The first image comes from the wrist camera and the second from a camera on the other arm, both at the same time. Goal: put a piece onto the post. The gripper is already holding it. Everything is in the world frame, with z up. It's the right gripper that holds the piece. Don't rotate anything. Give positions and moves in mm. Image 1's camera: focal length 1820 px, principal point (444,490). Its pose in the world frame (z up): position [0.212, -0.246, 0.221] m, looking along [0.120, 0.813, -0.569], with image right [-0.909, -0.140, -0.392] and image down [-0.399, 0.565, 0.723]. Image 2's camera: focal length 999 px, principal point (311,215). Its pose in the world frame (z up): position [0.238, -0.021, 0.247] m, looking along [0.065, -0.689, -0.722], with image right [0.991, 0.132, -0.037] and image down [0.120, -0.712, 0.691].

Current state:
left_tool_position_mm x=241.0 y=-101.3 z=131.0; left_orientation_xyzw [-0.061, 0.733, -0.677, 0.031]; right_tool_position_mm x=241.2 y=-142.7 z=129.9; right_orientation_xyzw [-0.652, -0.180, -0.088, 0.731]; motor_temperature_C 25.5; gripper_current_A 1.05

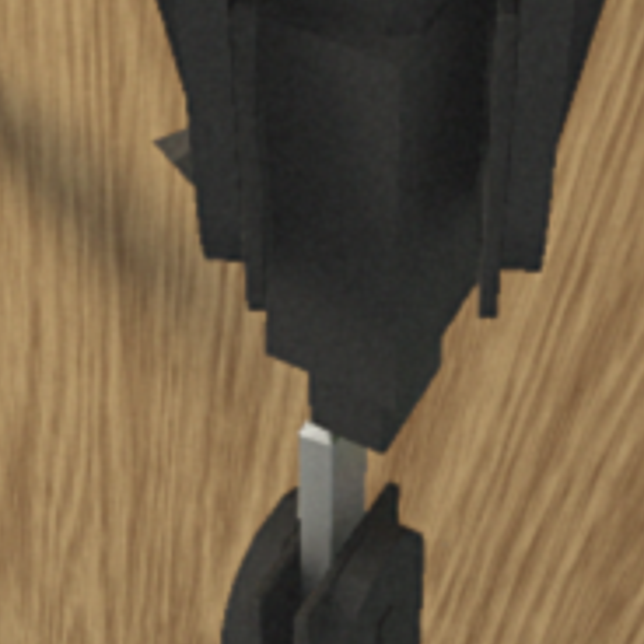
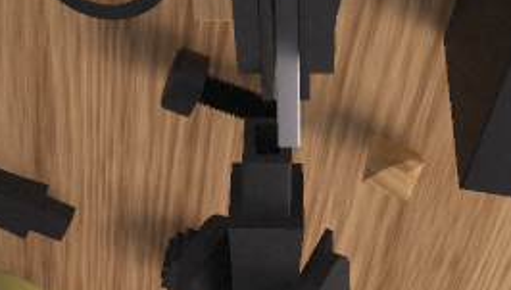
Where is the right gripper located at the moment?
x=241.2 y=-142.7 z=129.9

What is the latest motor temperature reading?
25.5 C

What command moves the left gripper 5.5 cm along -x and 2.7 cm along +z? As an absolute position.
x=186.0 y=-101.3 z=158.0
